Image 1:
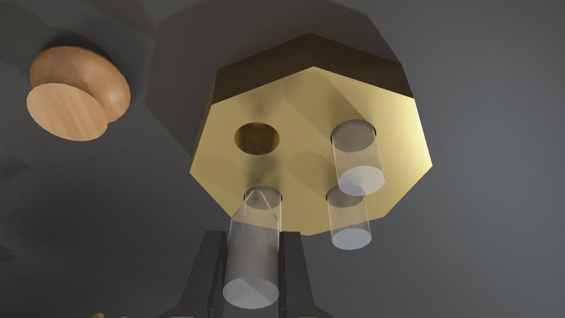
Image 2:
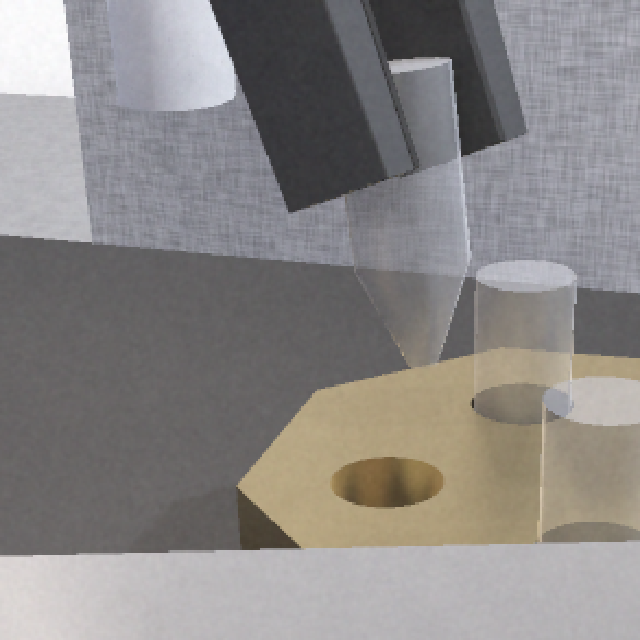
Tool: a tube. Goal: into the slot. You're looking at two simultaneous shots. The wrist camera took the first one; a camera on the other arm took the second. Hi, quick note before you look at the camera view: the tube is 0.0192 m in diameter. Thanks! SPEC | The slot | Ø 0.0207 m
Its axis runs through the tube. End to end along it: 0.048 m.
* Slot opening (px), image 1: [257, 139]
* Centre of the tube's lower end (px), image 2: [423, 364]
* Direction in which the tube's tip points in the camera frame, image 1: [-0.01, -0.64, 0.77]
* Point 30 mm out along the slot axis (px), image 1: [254, 191]
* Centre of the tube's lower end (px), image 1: [256, 193]

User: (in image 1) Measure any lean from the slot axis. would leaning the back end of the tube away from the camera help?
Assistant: yes

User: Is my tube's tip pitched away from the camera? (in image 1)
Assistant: Yes.

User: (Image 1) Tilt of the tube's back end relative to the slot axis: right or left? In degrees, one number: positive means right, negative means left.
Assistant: -1
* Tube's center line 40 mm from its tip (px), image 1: [252, 272]
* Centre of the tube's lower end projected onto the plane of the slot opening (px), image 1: [258, 152]
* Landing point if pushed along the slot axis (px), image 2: [424, 494]
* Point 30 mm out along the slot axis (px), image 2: [383, 323]
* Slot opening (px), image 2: [387, 481]
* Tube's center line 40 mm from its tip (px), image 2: [396, 121]

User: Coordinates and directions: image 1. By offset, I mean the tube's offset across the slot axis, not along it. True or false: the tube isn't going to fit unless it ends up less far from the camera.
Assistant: True
